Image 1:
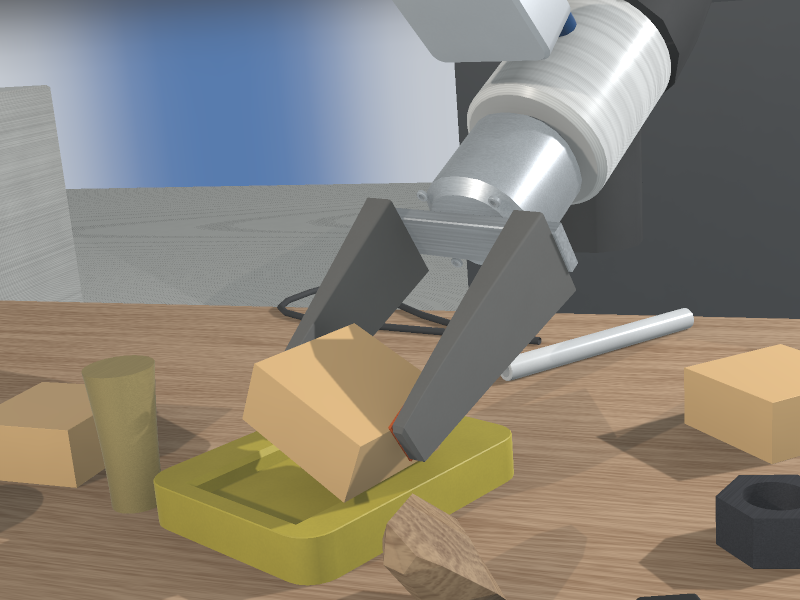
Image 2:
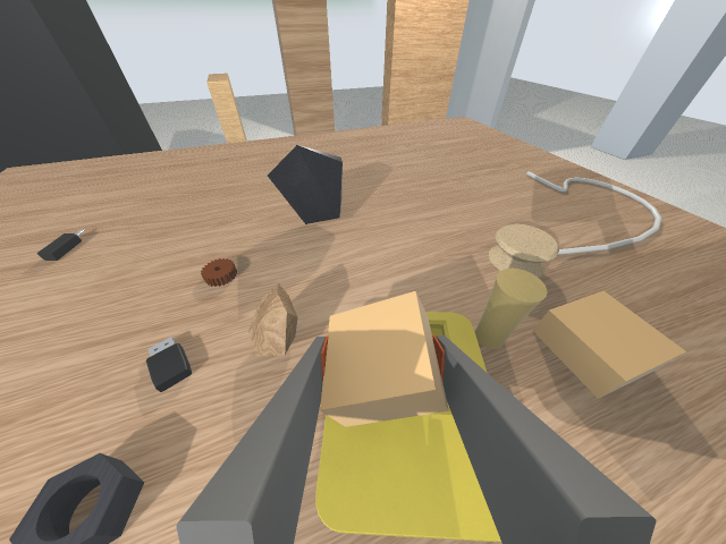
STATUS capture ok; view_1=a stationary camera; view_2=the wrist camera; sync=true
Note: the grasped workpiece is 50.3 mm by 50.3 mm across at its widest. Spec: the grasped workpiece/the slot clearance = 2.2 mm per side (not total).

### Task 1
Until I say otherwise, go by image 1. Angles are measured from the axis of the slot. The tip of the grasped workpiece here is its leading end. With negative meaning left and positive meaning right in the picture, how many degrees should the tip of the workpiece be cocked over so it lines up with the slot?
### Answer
16.1°

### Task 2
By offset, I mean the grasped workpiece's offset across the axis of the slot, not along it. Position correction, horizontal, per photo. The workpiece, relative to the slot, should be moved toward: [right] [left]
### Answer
Left

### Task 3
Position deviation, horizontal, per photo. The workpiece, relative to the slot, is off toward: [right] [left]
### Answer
Right

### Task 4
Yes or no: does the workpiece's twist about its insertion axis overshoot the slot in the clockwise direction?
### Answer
No

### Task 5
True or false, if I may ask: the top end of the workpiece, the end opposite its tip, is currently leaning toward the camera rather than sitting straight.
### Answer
True

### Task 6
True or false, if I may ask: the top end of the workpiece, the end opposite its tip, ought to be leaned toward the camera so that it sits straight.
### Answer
False

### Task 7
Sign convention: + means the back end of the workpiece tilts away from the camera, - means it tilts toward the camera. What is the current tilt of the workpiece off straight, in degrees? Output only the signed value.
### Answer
-18.7
